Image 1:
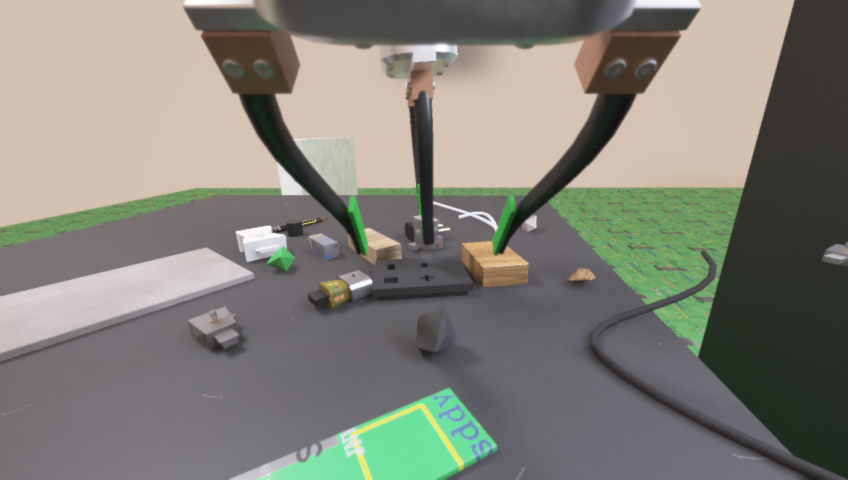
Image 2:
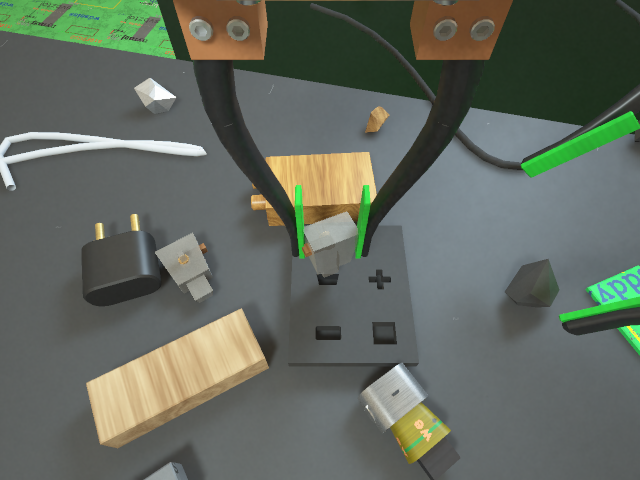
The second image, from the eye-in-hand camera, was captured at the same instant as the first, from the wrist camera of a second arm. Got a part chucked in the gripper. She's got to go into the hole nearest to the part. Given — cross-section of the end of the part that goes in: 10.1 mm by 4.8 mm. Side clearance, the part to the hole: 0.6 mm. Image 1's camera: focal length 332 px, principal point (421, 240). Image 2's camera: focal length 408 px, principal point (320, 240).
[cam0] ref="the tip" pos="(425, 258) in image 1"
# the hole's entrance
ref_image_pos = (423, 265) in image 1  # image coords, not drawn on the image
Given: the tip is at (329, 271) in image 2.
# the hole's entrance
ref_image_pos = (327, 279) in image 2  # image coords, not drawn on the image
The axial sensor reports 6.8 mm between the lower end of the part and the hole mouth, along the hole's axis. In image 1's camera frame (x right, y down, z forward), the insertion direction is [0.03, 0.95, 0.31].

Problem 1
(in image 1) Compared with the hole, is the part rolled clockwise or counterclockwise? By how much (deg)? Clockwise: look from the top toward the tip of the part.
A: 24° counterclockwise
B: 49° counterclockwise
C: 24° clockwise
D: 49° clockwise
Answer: A
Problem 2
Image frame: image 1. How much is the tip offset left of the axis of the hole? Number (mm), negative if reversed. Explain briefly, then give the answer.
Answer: Tip at (425, 258), hole at (423, 265)
Gap along the axis ≈ 6.8 mm
Pushed straight in, it lands at (425, 265)
Its miss has a component of 1.6 px right
Scale that way ≈ 1.15 px/mm
Offset = 1.6 / 1.15 = 1.4 mm
=> -1.4
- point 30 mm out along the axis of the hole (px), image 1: (423, 232)
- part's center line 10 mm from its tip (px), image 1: (425, 247)
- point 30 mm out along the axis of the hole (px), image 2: (328, 249)
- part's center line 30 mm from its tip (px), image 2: (330, 237)
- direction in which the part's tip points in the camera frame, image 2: [0.00, 0.56, 0.83]
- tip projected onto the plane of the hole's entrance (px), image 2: (329, 277)
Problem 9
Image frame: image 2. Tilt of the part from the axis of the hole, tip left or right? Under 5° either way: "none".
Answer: none
